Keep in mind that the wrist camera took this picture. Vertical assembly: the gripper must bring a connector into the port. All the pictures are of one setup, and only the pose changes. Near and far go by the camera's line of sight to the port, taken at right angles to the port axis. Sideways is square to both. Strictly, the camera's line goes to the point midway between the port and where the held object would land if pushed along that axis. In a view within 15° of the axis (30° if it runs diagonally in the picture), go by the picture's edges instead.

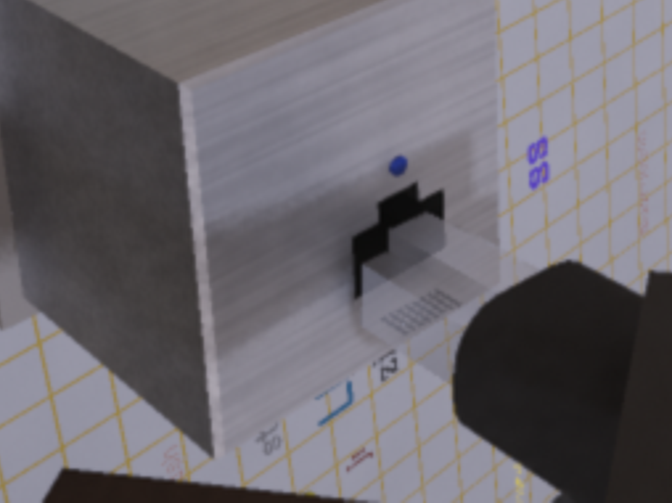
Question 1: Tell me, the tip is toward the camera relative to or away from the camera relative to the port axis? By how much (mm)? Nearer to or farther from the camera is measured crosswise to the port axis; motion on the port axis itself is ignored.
1.4 mm away
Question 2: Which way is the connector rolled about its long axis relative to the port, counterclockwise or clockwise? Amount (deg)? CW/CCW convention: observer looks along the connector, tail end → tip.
4° clockwise
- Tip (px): [406, 271]

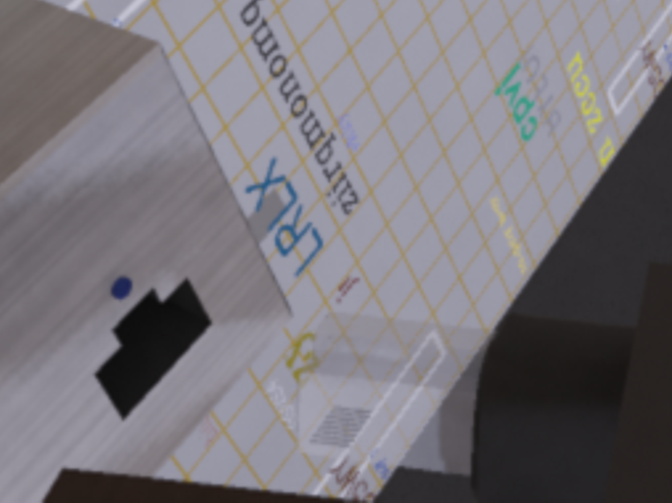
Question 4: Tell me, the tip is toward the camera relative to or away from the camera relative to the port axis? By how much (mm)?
0.2 mm away
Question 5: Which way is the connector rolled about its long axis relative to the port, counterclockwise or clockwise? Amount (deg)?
36° clockwise
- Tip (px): [317, 384]

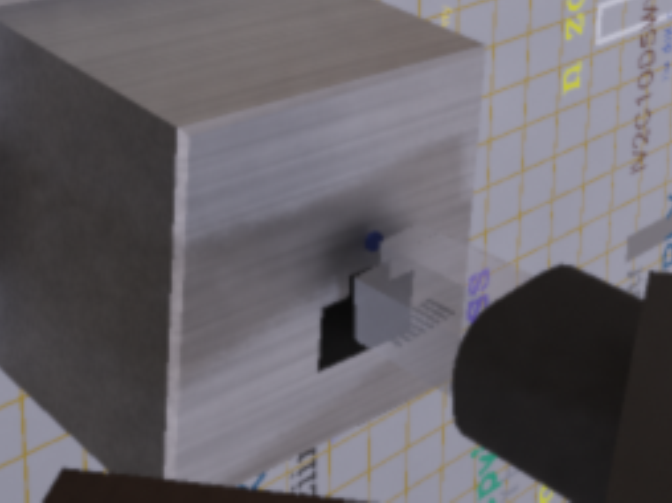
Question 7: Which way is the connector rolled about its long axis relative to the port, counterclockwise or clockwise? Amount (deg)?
6° counterclockwise
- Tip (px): [398, 282]

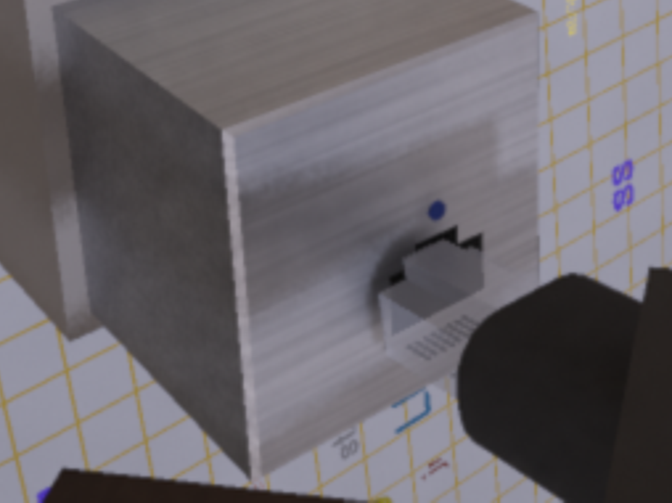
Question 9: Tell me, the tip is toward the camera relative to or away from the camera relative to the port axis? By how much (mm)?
2.1 mm toward
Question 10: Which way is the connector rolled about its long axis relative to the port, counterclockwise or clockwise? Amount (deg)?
0°
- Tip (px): [428, 299]
